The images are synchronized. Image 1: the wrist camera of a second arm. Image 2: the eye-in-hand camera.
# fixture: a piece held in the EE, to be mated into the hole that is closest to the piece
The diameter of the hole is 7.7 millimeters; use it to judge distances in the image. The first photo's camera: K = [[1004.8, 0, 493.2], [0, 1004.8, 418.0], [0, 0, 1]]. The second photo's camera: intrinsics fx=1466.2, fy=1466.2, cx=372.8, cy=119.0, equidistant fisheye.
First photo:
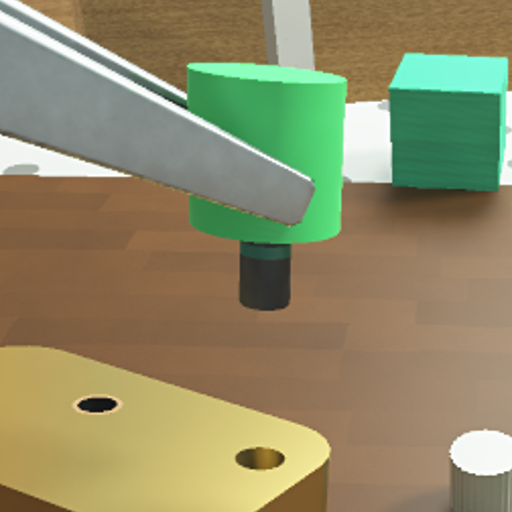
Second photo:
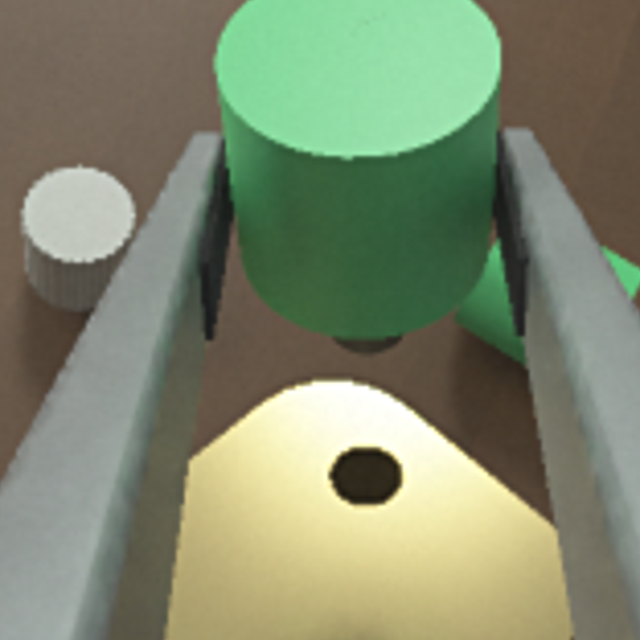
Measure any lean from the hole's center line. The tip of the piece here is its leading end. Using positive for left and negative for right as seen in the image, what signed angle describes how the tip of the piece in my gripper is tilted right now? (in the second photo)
-2°
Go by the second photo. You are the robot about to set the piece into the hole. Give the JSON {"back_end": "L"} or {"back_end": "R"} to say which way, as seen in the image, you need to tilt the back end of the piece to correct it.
{"back_end": "R"}
